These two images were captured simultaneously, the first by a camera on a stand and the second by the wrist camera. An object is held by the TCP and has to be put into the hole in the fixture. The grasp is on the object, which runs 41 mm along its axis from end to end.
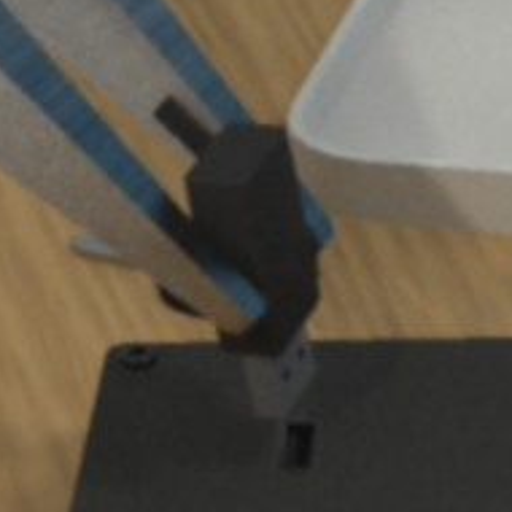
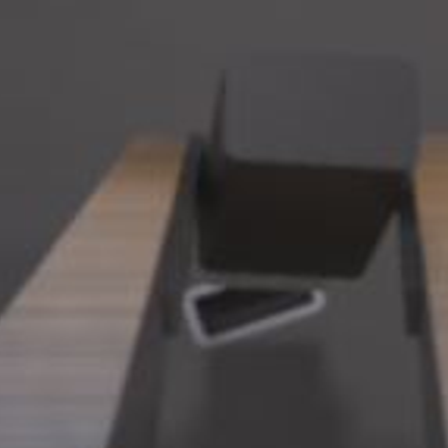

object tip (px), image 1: (286, 394)
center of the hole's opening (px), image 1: (296, 446)
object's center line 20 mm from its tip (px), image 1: (262, 279)
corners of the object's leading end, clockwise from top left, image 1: (288, 368), (316, 371), (283, 420), (254, 416)
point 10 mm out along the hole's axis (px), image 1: (292, 388)
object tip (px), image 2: (268, 268)
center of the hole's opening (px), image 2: (253, 300)
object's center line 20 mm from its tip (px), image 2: (292, 199)
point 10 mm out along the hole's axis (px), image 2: (253, 264)
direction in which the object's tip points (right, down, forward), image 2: [-0.14, 0.35, 0.93]
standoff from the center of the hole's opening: 9.9 mm
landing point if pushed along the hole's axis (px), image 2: (268, 304)
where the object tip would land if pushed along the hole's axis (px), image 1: (290, 451)

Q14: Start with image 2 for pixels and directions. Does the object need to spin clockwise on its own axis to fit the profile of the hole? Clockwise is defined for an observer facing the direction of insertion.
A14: no

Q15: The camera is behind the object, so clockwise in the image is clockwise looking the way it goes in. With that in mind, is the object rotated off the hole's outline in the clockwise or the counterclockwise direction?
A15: It's rotated off in the clockwise direction.

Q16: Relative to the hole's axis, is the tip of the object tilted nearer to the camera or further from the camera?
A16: further

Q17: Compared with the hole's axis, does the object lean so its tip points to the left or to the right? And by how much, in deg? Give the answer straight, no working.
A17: left, 6°

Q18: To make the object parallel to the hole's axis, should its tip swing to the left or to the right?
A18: right

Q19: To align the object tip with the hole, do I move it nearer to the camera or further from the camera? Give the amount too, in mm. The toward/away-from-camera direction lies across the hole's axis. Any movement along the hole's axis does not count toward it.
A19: further, 0.4 mm

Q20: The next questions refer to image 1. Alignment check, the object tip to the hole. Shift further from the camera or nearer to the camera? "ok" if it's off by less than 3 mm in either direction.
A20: ok

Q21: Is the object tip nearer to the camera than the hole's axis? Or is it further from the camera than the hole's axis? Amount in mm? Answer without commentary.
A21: nearer, 1.2 mm
